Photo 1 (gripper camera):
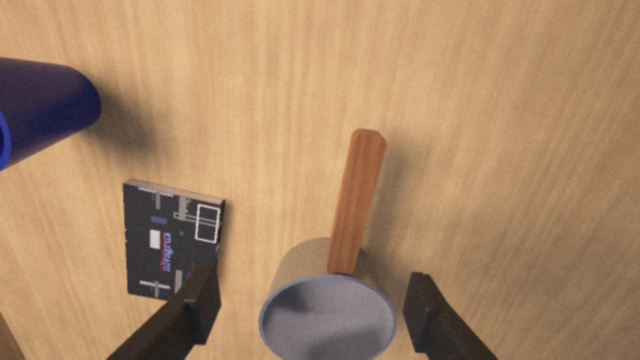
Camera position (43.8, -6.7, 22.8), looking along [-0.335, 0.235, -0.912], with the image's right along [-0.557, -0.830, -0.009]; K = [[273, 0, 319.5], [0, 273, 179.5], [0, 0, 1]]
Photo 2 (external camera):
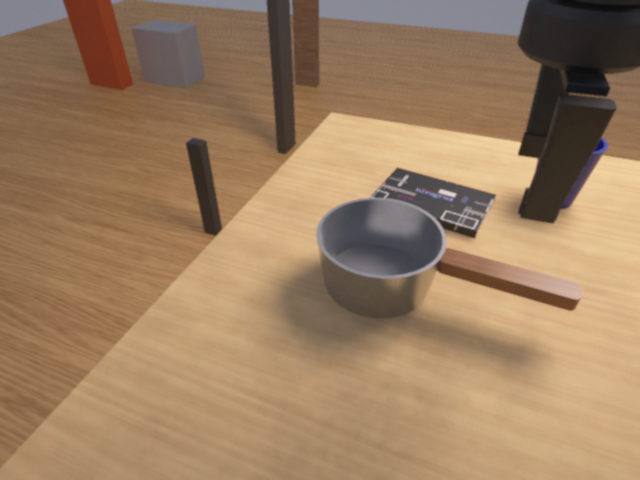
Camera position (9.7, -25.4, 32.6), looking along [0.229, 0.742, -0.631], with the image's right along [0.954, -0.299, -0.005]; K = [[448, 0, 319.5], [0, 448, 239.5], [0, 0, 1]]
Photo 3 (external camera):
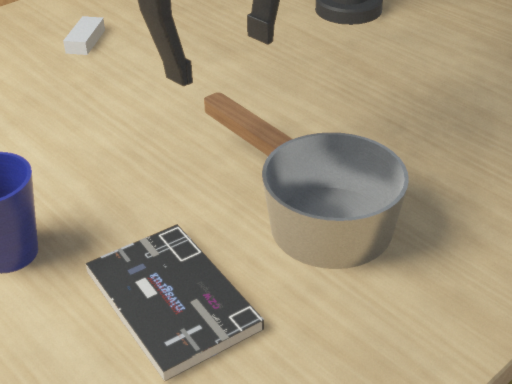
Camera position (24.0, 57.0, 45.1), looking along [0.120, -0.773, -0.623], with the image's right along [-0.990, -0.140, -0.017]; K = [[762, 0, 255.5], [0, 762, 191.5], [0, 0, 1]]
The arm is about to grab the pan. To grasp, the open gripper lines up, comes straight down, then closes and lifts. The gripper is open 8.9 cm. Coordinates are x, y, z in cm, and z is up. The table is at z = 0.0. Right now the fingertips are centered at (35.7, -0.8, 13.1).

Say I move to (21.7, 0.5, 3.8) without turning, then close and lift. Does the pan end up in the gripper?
Yes

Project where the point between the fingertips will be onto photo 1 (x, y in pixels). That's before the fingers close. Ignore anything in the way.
(386, 310)

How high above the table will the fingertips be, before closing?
3.8 cm

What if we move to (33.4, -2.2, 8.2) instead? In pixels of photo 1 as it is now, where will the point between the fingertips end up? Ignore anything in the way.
(353, 244)

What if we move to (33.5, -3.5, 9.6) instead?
(373, 246)

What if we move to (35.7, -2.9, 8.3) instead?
(344, 214)

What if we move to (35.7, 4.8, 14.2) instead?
(218, 353)
